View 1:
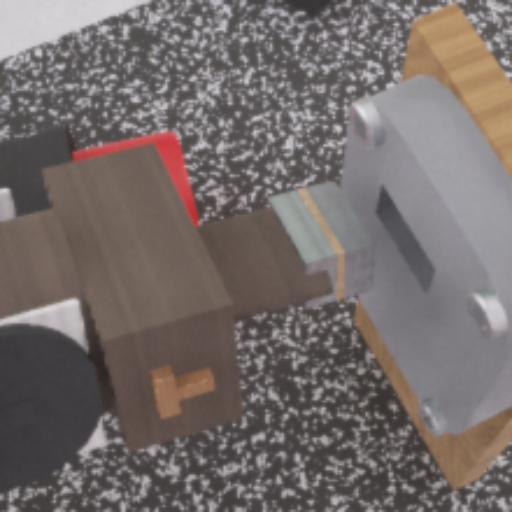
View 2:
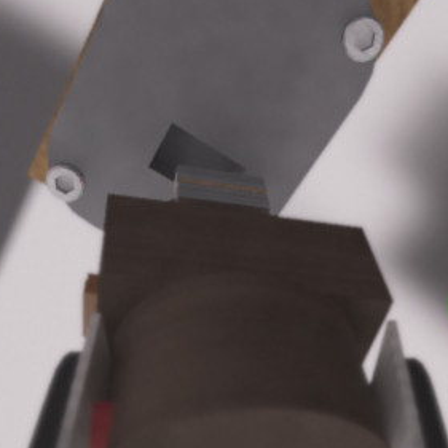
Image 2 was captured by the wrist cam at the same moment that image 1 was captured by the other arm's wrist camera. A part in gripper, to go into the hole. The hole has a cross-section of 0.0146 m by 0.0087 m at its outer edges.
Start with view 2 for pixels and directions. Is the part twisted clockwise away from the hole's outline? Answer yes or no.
No
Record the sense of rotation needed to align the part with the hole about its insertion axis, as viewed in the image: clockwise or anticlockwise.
clockwise
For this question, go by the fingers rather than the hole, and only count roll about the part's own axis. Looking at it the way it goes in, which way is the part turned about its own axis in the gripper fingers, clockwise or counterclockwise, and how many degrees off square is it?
10.8° clockwise
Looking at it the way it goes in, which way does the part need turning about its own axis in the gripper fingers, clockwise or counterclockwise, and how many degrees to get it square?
10.8° counterclockwise
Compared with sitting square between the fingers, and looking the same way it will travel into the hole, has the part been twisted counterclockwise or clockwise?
clockwise
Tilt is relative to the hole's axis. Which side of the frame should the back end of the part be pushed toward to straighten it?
Left
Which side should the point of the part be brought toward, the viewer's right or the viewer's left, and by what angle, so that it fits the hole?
The viewer's right, 4.4°
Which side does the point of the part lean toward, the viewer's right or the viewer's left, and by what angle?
The viewer's left, 4.4°
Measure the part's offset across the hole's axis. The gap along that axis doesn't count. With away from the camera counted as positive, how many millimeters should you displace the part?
-2 mm
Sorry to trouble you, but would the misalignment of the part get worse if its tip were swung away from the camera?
No
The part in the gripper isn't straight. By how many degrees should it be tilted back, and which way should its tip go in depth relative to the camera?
9.0°, tip away from the camera
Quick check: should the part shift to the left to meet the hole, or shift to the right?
It should shift to the left.
